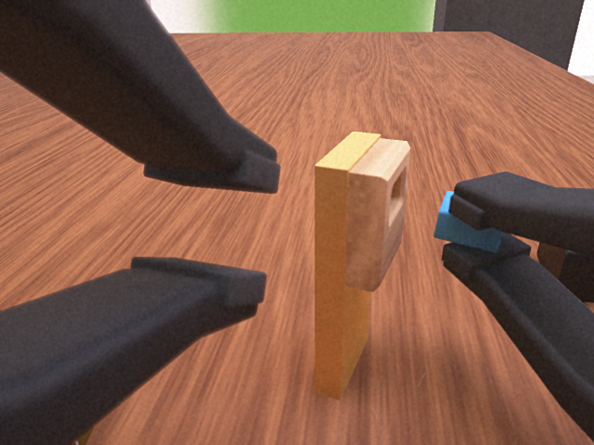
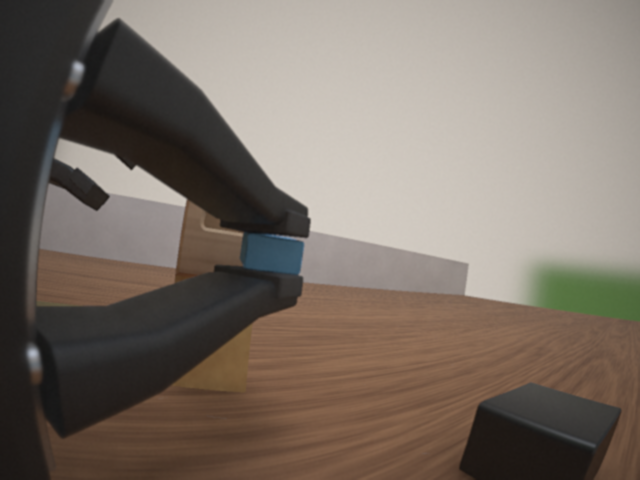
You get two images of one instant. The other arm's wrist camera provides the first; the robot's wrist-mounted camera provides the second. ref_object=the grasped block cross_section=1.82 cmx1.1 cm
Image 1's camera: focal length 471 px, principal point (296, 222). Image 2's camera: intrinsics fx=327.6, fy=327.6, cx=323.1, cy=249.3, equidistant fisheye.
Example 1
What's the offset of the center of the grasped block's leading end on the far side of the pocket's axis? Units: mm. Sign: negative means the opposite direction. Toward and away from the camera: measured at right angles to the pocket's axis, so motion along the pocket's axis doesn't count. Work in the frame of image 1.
18.2
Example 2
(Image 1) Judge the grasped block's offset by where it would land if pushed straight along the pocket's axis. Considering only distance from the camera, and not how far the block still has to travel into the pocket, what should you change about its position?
Move it closer to the camera
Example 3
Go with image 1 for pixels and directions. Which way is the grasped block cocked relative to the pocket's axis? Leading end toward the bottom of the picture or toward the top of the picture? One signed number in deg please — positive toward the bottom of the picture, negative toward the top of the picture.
-4
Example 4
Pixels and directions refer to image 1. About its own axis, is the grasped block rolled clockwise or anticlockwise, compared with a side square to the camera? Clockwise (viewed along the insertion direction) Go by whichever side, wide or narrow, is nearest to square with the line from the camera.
Anticlockwise
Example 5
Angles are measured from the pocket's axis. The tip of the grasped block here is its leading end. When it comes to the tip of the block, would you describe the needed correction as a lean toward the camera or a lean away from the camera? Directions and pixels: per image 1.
Away
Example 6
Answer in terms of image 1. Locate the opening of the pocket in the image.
(398, 195)
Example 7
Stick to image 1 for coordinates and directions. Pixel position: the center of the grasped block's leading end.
(440, 213)
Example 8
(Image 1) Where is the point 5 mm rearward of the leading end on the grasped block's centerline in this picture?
(454, 216)
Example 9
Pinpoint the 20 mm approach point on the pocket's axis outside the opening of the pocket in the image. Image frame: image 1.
(462, 205)
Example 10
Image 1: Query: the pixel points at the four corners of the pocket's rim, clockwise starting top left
(406, 167), (403, 200), (389, 224), (392, 189)
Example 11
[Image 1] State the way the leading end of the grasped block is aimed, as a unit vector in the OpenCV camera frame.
[-0.91, -0.24, 0.33]
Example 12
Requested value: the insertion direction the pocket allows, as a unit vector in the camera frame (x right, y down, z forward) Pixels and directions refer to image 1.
[-0.91, -0.17, 0.37]
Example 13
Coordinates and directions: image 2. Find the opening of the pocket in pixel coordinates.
(228, 215)
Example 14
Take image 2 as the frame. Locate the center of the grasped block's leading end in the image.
(265, 249)
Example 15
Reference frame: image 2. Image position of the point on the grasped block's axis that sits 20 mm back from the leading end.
(274, 254)
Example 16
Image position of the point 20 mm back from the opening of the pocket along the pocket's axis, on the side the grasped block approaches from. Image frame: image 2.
(231, 210)
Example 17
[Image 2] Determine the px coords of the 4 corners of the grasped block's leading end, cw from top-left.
(244, 232), (289, 238), (285, 265), (240, 259)
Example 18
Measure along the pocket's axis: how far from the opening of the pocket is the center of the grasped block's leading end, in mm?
12.3 mm
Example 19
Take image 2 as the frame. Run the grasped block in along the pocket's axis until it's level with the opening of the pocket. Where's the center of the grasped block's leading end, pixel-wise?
(260, 248)
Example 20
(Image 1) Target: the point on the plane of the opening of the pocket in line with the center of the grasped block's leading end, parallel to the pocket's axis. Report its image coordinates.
(405, 207)
